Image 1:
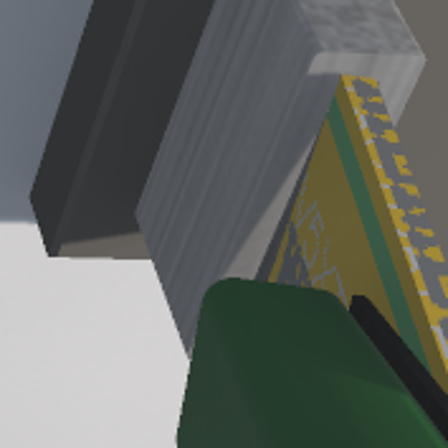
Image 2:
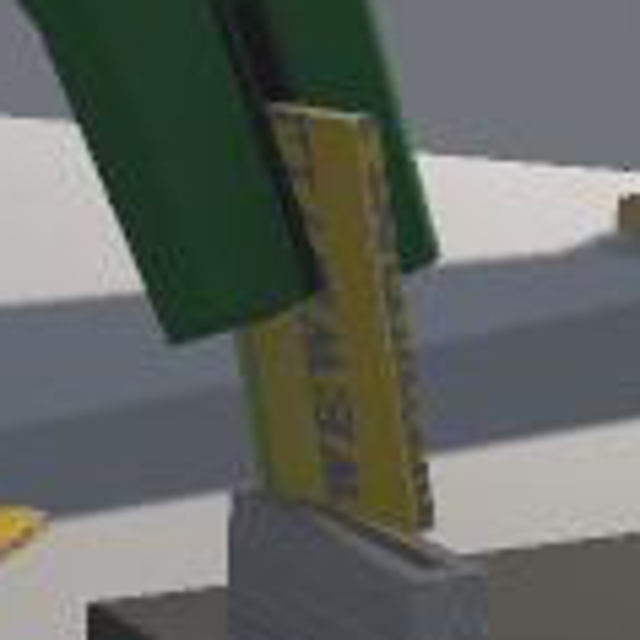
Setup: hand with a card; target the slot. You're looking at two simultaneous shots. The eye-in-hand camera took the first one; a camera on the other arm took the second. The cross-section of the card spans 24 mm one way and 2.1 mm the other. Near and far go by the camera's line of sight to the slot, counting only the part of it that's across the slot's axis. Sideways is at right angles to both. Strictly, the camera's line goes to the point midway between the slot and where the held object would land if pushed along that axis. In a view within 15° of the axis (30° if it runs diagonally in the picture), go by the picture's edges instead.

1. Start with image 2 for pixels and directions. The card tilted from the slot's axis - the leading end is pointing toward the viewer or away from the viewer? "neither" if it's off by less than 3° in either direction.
neither
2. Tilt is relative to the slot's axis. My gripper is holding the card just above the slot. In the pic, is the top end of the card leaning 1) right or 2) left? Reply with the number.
2
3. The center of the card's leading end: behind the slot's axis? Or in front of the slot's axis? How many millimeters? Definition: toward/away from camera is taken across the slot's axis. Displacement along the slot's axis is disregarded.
0.7 mm behind
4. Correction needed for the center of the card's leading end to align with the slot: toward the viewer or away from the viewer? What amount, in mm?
0.7 mm toward
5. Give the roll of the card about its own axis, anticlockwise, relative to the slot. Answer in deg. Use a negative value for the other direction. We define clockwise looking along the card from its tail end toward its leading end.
1
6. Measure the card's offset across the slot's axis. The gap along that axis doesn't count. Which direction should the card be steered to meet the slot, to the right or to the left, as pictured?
It should be steered to the right.
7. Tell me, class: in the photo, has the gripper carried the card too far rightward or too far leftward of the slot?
It has carried it too far leftward.
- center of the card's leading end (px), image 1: (304, 221)
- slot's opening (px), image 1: (299, 218)
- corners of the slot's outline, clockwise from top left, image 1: (340, 81), (379, 82), (262, 340), (227, 339)
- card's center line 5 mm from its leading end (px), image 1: (319, 272)
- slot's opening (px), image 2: (355, 526)
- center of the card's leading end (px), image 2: (344, 506)
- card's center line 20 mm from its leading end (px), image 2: (306, 261)
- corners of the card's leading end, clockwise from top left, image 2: (258, 485), (279, 479), (436, 529), (414, 536)
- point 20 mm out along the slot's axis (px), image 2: (366, 278)
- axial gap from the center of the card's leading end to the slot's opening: 1.4 mm
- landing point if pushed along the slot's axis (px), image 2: (343, 523)
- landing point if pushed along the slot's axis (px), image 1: (297, 206)
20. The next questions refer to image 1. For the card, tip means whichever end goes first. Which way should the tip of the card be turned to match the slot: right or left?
Left
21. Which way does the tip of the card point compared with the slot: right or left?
Right
